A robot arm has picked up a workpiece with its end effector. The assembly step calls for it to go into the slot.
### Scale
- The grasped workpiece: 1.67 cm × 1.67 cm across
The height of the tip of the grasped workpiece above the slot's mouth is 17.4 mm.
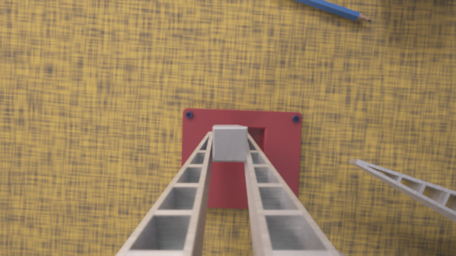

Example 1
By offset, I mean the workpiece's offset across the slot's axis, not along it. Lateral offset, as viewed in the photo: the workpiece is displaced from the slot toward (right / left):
Left
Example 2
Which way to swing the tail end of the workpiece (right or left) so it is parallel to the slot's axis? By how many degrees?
3° left
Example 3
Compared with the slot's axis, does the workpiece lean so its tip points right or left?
left
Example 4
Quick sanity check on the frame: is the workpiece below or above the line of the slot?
Above
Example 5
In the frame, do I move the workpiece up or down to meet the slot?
down
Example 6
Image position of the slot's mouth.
(252, 140)
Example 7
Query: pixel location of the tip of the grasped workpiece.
(225, 136)
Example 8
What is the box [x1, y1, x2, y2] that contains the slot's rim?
[240, 128, 265, 153]
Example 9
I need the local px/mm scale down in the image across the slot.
1.3
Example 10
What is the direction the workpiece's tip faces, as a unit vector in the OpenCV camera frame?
[-0.05, -0.03, 1.00]
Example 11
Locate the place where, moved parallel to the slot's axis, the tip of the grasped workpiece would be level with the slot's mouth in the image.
(226, 135)
